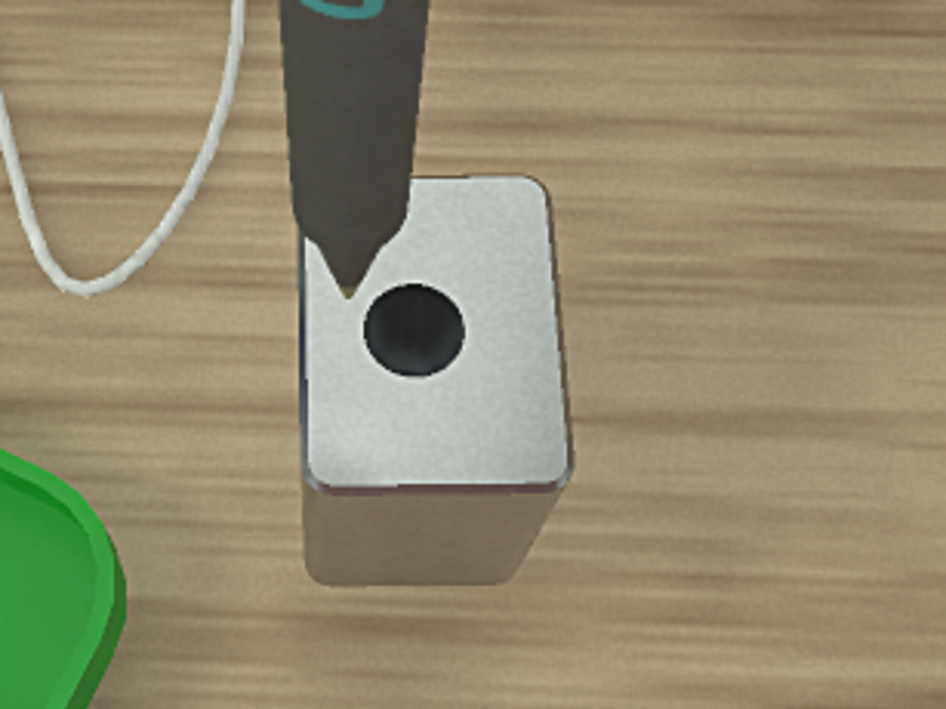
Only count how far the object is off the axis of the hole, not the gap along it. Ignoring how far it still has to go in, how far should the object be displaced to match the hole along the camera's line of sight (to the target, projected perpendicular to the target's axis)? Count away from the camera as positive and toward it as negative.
+10 mm

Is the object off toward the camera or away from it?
toward

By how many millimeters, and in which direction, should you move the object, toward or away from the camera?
10 mm away from the camera

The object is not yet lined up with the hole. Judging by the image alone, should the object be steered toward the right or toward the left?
Toward the right

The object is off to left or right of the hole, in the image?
Left
